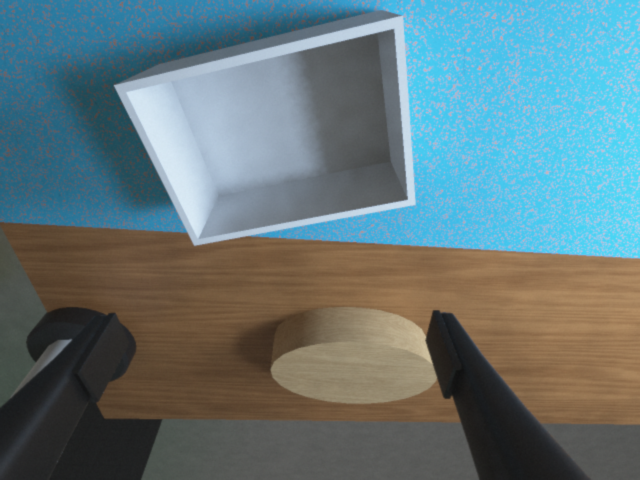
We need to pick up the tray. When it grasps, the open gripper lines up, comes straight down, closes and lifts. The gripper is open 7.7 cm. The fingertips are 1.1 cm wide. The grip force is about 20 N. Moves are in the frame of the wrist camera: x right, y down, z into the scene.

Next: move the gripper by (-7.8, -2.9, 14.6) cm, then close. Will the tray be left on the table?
Yes

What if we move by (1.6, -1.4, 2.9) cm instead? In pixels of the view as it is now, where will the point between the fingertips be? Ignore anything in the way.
(335, 263)

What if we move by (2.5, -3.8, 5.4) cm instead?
(355, 199)

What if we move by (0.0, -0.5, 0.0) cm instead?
(276, 305)

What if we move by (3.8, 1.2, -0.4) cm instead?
(433, 381)
